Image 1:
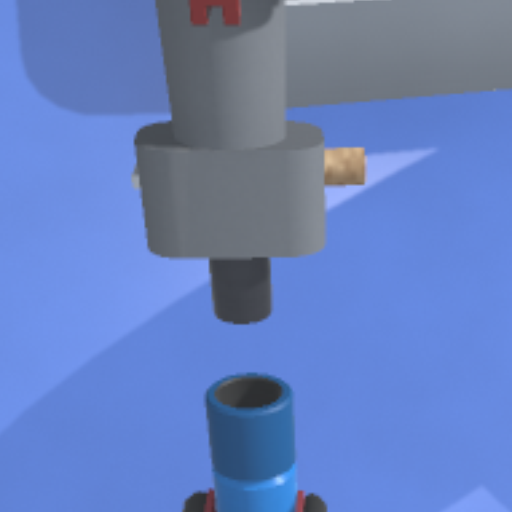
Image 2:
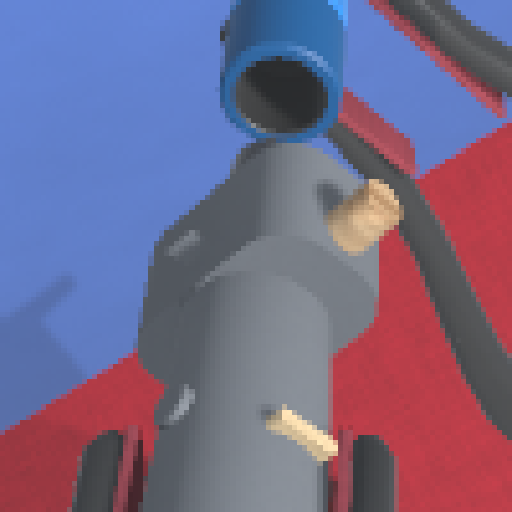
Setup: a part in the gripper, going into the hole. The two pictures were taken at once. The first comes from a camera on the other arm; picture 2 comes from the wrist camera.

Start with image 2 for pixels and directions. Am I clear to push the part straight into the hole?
Yes. It's lined up and straight, so push it straight in.
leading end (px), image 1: (243, 312)
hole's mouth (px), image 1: (248, 392)
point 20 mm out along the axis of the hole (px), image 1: (238, 246)
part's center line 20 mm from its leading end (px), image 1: (231, 148)
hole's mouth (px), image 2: (280, 97)
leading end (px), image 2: (272, 170)
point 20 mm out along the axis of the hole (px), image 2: (266, 230)
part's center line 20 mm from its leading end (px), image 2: (256, 317)
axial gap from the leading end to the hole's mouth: 11.4 mm
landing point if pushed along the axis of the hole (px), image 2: (280, 97)
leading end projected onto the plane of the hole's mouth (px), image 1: (248, 392)
